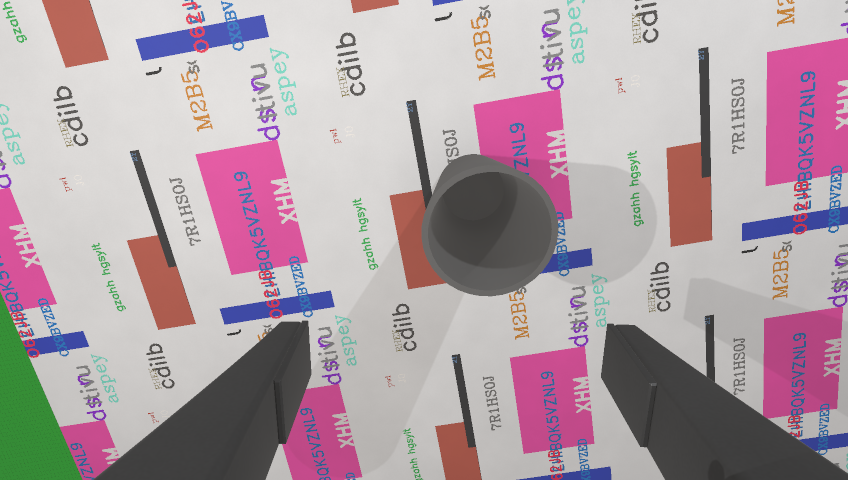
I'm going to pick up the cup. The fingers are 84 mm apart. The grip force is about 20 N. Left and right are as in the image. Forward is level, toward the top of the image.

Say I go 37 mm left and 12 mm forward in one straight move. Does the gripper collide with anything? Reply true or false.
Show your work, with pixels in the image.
Path of the gripper's tip: [456, 348] to [324, 310]
Height above the table: 246 mm to 246 mm
Nothing is in the way.
Answer: false
